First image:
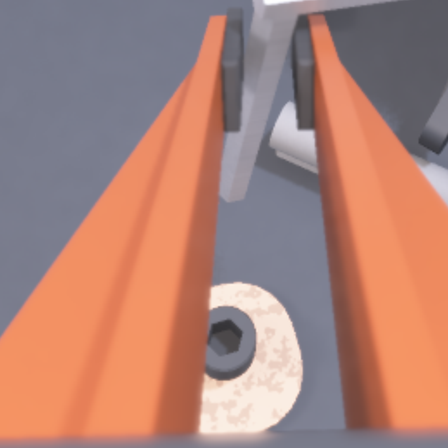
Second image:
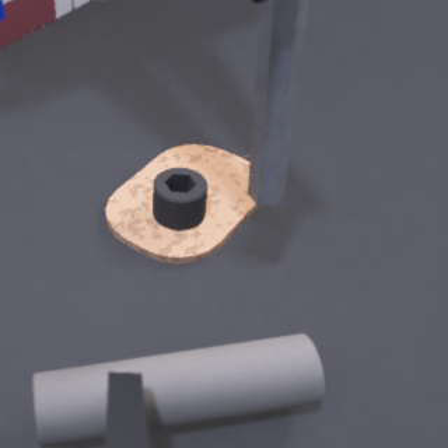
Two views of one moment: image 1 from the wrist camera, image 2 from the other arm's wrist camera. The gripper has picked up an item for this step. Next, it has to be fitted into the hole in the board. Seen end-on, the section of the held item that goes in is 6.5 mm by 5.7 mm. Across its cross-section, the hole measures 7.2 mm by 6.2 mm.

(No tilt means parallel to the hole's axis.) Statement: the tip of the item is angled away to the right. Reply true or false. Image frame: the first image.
false
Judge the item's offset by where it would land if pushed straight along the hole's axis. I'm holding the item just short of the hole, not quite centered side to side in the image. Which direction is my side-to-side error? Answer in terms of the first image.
Rightward.
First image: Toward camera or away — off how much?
24.3 mm away from the camera.
